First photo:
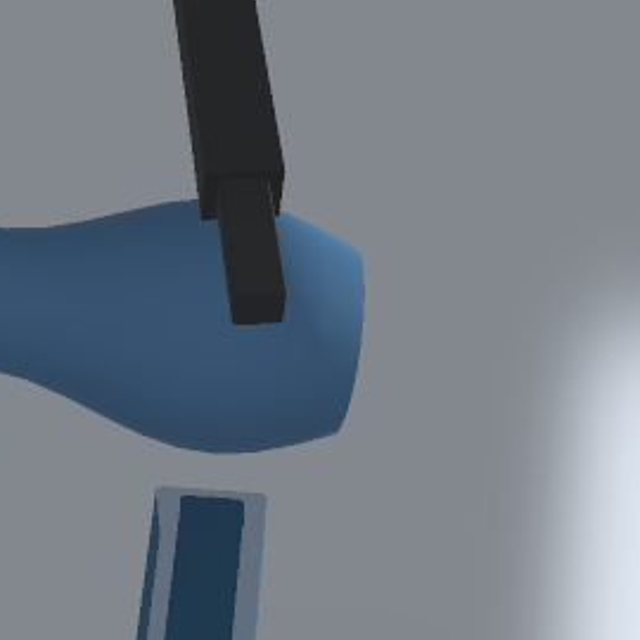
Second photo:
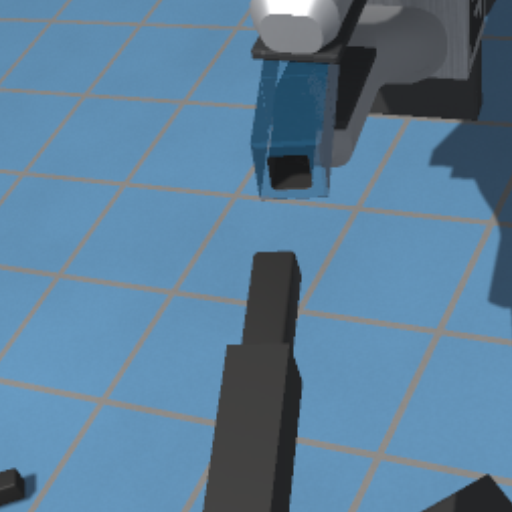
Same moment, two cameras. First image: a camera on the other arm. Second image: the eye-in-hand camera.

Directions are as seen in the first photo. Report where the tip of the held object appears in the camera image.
x=259, y=309
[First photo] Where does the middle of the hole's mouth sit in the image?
x=212, y=511
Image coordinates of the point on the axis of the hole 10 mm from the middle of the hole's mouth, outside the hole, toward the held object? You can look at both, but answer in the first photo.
x=225, y=393
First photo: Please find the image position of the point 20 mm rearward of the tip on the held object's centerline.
x=232, y=127
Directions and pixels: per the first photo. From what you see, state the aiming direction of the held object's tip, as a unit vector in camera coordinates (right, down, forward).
[0.16, 0.80, -0.57]
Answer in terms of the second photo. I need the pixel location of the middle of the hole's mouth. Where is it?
x=289, y=172
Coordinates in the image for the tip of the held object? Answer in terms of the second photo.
x=278, y=264
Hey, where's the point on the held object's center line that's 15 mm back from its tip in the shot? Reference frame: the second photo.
x=262, y=390
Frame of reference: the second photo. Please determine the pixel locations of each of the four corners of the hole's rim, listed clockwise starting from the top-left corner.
x=267, y=157, x=307, y=155, x=312, y=188, x=272, y=190
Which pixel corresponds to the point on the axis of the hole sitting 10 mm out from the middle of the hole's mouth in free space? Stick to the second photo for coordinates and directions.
x=283, y=230
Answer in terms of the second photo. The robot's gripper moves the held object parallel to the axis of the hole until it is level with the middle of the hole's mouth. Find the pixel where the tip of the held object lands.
x=290, y=157
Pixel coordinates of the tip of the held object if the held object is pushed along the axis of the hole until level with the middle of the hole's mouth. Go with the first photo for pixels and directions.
x=240, y=511
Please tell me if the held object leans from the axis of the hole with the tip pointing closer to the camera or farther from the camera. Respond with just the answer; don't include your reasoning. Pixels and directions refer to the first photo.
Closer
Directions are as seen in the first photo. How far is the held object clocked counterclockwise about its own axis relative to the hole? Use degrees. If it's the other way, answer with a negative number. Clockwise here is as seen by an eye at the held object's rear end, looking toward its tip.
3.2
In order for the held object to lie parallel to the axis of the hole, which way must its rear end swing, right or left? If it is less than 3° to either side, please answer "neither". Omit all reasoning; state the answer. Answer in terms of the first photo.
Right
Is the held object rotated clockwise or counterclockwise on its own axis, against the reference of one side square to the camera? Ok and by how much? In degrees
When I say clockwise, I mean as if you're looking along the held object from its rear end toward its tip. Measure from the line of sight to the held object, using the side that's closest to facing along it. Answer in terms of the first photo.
9.4° counterclockwise
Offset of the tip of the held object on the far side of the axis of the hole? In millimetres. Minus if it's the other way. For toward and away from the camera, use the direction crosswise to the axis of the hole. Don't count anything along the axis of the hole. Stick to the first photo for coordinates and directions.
-0.4
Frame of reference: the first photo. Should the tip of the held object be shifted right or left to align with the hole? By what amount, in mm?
2.0 mm left
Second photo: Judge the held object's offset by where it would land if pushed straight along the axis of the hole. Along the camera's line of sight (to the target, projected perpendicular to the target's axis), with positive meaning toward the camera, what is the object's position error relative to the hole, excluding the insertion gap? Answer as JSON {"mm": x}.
{"mm": 2.1}
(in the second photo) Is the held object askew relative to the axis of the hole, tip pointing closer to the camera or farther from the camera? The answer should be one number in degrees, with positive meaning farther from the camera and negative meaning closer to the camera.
-11.8
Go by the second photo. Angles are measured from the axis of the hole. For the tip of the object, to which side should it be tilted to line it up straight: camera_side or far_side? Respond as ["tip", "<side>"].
["tip", "far_side"]
